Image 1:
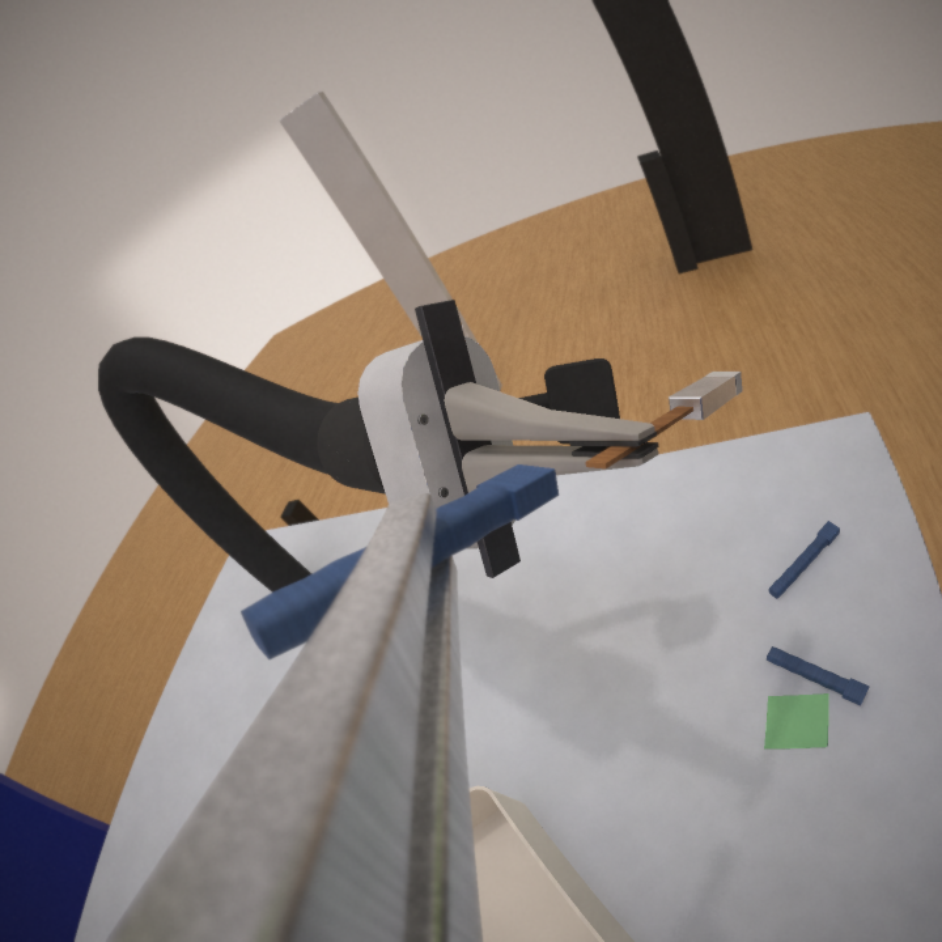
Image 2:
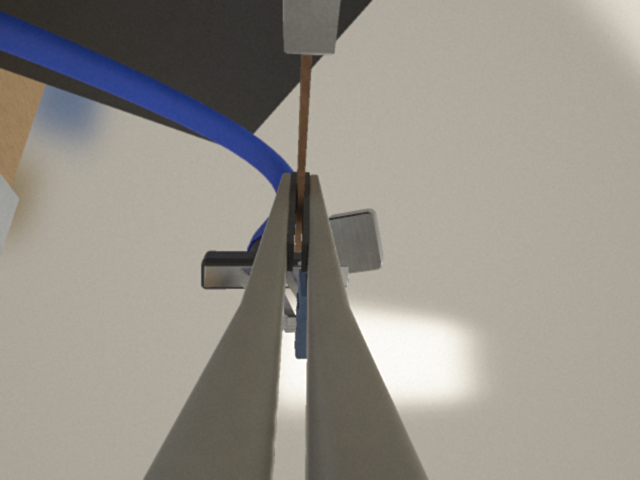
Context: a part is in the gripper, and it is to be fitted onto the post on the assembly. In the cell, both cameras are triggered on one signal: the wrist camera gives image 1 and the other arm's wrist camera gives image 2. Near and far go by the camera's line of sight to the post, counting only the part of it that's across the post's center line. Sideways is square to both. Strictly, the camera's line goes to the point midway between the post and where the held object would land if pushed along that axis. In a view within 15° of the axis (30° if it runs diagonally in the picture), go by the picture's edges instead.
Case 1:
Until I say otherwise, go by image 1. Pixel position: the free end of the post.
(595, 465)
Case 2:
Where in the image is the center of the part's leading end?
(538, 479)
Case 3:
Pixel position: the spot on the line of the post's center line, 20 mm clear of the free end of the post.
(555, 490)
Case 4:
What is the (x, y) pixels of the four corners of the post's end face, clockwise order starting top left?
(585, 461), (605, 463), (606, 469), (586, 467)
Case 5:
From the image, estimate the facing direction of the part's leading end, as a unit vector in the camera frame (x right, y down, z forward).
[0.71, -0.36, 0.61]
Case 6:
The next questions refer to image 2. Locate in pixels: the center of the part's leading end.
(309, 282)
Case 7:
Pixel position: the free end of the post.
(297, 244)
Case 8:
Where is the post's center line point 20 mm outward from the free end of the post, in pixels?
(296, 274)
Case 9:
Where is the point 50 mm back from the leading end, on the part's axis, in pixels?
(303, 330)
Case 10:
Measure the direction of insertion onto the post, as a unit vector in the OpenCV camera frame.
[0.08, -0.61, -0.79]
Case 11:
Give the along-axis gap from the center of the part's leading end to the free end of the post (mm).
25.7 mm
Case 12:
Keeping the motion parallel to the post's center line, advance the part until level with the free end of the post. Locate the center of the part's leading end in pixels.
(312, 244)
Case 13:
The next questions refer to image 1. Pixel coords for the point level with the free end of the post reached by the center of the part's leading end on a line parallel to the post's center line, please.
(592, 448)
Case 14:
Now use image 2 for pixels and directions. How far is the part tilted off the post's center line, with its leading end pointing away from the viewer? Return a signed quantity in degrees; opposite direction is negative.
0
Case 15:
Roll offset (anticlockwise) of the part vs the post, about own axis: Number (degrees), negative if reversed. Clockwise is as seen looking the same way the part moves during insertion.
-1
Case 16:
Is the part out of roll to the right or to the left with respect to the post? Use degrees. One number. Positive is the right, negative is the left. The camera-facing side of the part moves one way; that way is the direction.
1
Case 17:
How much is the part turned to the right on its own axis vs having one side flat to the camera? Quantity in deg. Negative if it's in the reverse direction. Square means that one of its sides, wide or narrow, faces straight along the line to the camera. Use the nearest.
9
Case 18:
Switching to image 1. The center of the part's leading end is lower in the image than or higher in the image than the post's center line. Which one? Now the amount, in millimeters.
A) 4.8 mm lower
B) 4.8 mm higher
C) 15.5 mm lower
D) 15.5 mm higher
B
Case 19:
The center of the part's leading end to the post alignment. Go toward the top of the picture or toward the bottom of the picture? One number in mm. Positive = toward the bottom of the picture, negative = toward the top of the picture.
4.8
